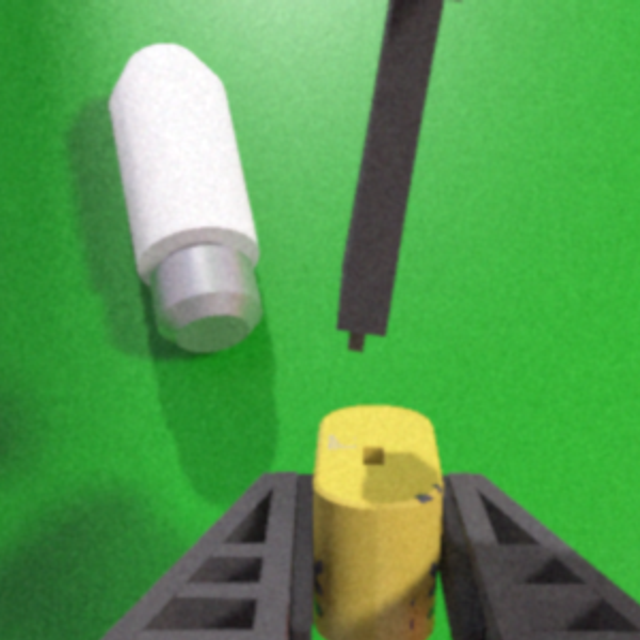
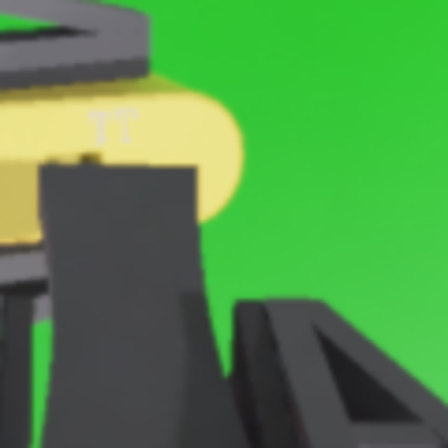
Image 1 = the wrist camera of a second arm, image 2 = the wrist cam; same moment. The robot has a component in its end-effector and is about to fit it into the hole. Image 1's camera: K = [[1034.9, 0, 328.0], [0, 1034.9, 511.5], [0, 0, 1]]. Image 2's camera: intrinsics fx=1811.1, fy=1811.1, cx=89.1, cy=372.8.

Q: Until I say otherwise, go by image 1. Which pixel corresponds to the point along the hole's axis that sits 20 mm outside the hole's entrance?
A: (378, 259)
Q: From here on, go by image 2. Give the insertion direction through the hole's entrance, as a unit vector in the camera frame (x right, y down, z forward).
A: [-0.31, -0.30, 0.90]
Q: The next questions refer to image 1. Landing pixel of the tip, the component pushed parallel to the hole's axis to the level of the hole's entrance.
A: (353, 455)
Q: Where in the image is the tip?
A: (355, 339)
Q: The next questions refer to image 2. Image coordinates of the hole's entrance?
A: (75, 165)
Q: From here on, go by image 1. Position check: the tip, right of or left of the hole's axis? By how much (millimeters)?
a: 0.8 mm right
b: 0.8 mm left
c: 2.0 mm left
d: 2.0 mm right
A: c
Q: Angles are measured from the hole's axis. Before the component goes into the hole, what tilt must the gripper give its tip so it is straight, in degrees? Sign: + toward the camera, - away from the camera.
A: +17°
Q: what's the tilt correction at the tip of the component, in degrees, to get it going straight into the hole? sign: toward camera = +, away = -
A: +17°
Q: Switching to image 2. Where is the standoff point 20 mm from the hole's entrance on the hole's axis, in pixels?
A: (149, 214)
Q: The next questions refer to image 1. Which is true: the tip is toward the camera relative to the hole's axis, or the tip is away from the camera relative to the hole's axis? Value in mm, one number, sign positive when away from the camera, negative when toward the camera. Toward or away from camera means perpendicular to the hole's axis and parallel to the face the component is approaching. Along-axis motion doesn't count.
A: -0.2
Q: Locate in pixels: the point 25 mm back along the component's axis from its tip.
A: (400, 82)
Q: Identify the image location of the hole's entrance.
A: (373, 454)
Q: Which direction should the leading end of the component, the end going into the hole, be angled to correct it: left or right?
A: right
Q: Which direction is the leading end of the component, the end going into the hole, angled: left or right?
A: left
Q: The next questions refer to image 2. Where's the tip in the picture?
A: (116, 170)
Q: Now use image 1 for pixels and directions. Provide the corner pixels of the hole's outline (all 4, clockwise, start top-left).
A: (362, 445), (383, 445), (384, 464), (362, 464)
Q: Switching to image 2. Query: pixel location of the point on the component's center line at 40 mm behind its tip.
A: (134, 384)
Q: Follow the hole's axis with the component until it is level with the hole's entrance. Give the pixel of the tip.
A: (73, 143)
